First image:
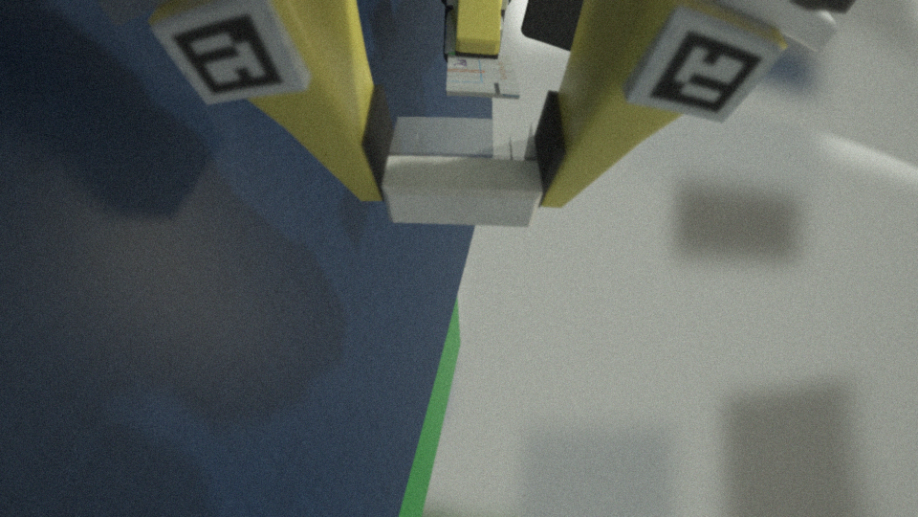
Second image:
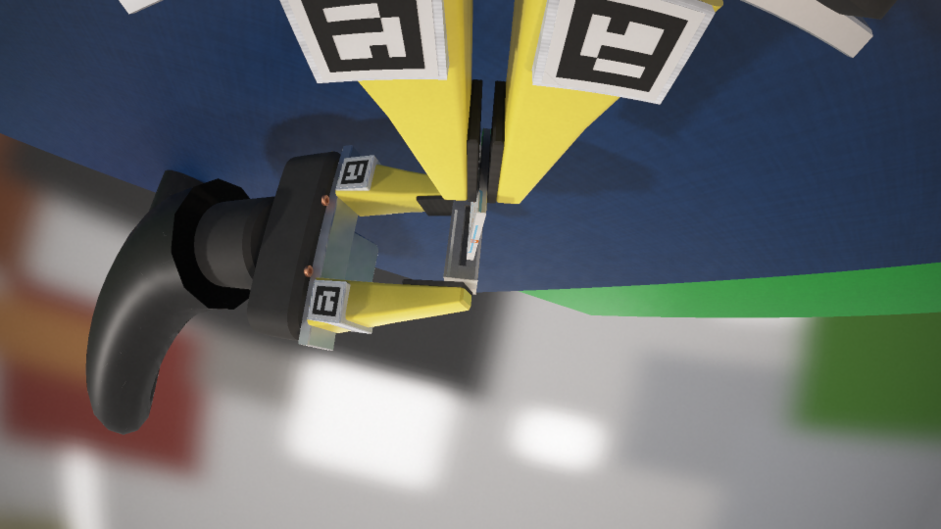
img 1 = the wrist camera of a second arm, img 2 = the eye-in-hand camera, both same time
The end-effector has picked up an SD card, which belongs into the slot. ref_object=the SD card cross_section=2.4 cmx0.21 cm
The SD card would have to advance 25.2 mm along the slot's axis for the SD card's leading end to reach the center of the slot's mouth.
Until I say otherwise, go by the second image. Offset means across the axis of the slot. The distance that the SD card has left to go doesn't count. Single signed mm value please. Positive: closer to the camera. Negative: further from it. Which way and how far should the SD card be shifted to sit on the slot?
-6.1
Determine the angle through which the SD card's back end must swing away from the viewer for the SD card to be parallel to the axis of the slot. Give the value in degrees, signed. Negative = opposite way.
-1
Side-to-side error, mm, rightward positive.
2.3 mm
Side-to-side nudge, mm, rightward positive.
-2.3 mm
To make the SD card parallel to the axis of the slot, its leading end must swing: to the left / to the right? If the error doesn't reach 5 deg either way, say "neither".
neither
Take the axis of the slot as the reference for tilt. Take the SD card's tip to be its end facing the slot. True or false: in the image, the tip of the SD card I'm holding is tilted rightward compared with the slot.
False
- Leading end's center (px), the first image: (483, 94)
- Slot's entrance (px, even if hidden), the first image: (463, 136)
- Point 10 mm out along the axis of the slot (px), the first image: (464, 114)
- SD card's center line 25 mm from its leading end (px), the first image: (480, 62)
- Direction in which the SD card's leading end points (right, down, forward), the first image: [0.00, 0.82, -0.57]
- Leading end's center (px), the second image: (472, 223)
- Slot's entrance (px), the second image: (465, 234)
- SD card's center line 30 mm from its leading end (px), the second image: (483, 172)
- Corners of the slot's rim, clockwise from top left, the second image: (465, 204), (472, 205), (465, 266), (458, 265)
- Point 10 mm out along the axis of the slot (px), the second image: (465, 224)
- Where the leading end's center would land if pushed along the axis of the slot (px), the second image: (471, 249)
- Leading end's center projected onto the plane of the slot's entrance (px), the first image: (485, 144)
